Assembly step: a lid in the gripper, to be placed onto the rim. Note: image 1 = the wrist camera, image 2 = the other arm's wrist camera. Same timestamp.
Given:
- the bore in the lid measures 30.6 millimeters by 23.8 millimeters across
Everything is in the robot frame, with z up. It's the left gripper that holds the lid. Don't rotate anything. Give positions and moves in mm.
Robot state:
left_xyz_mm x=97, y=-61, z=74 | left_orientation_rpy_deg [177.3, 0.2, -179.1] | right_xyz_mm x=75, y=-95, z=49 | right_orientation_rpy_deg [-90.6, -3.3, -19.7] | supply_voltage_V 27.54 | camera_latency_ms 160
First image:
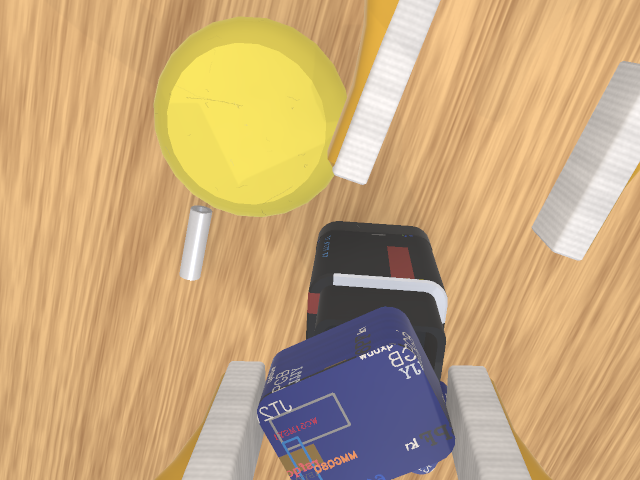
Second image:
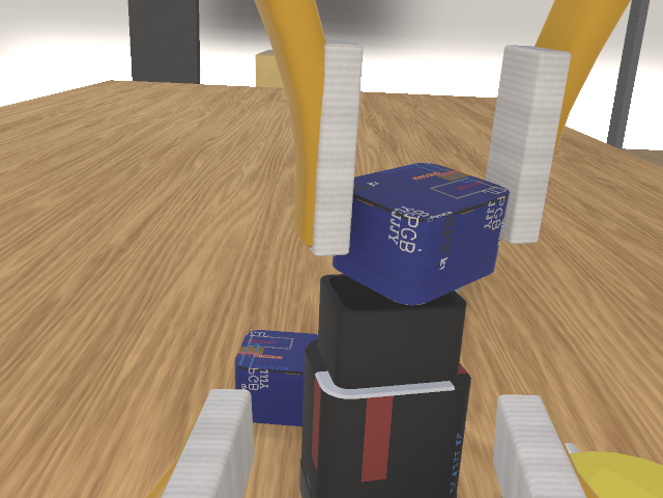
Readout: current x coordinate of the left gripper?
97
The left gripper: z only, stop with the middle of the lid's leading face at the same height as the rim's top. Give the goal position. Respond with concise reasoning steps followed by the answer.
Now at x=97, y=-61, z=74
Move by x=0, y=0, z=-6
x: 97 + 0 = 97
y: -61 + 0 = -61
z: 74 - 6 = 68
Answer: x=97, y=-61, z=68
